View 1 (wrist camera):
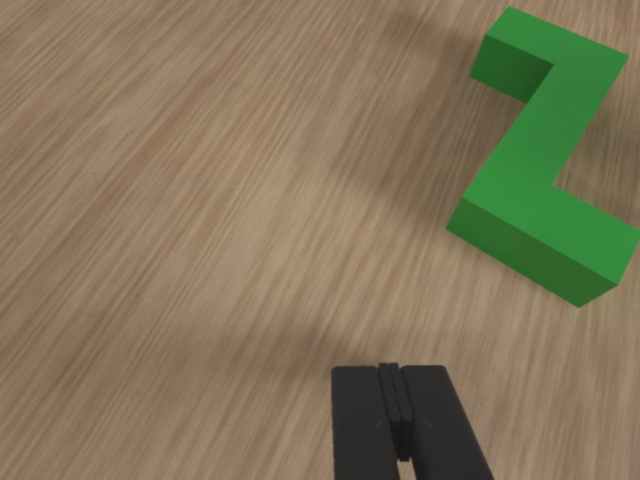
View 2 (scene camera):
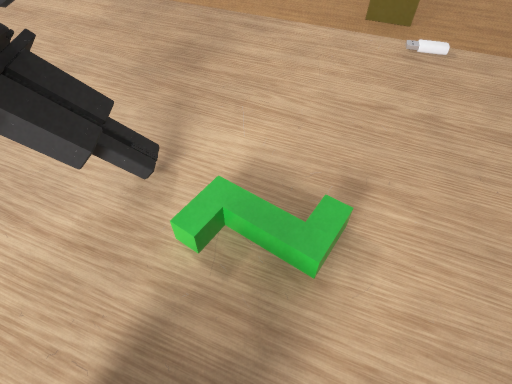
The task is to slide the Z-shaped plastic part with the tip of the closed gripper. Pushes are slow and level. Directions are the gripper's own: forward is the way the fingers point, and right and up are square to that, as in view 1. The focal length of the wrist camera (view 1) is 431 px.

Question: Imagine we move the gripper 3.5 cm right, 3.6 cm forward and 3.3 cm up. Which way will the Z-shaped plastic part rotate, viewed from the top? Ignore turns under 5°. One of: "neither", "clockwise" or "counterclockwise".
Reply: neither
